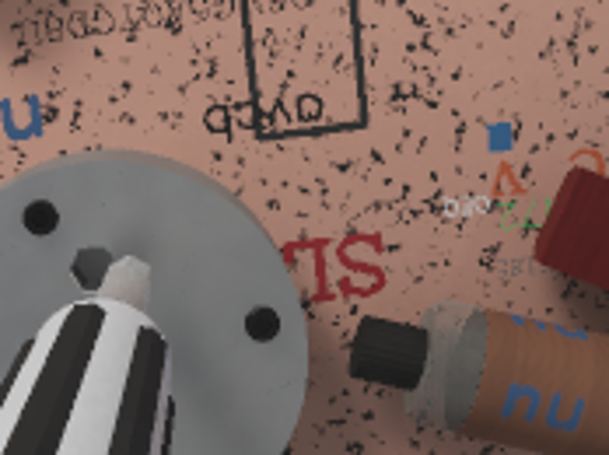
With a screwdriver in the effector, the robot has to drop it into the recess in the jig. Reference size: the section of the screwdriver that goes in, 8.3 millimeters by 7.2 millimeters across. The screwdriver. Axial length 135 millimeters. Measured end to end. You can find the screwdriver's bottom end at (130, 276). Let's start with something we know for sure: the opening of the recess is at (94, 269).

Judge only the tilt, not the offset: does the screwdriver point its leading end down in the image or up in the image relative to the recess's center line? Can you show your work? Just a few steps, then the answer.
Leading end at (130, 276)
50 mm back along its center line: (106, 350)
If it were straight, that would be at (118, 341)
The difference has a component of 9.1 px down in the image
At about 6.77 px/mm, that's 9.1 / 6.77 = 1.3 mm
Its rear end leans asin(1.3 / 50) = 1° that way, so its leading end points up in the image
=> up

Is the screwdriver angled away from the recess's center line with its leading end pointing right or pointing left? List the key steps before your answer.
Leading end at (130, 276)
50 mm back along its center line: (106, 350)
If it were straight, that would be at (118, 341)
The difference has a component of 12.5 px left
At about 6.95 px/mm, that's 12.5 / 6.95 = 1.8 mm
Its rear end leans asin(1.8 / 50) = 2° that way, so its leading end points right
=> right

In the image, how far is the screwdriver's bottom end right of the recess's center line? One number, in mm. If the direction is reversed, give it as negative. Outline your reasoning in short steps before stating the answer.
Leading end at (130, 276), recess at (94, 269)
Gap along the axis ≈ 8.0 mm
Pushed straight in, it lands at (131, 268)
Its miss has a component of 37.1 px right
Scale that way ≈ 5.45 px/mm
Offset = 37.1 / 5.45 = 6.8 mm
=> 6.8
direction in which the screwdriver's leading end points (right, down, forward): [0.09, -0.23, 0.97]
